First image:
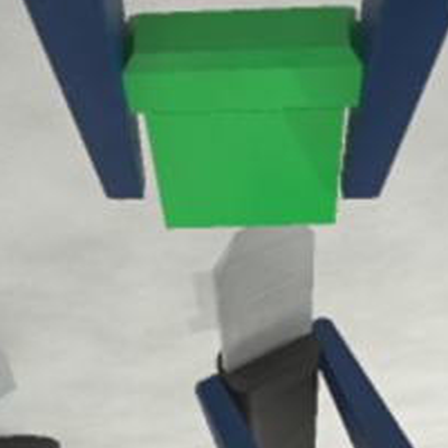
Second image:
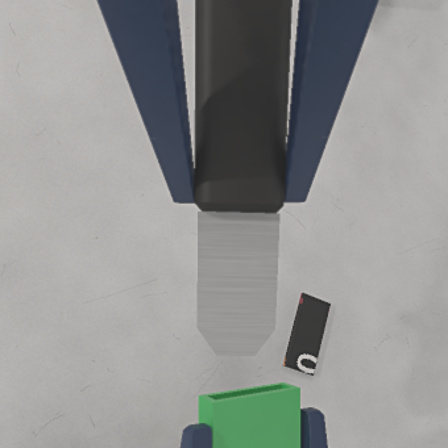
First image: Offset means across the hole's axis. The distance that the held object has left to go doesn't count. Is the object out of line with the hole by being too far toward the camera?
No
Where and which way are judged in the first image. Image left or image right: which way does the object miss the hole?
Image right
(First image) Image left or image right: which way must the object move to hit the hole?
Image left
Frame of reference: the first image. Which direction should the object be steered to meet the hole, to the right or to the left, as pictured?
It should be steered to the left.
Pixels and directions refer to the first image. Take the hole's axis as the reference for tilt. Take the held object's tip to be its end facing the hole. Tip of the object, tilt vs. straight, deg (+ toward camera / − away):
-4°
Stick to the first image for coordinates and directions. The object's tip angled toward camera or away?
away
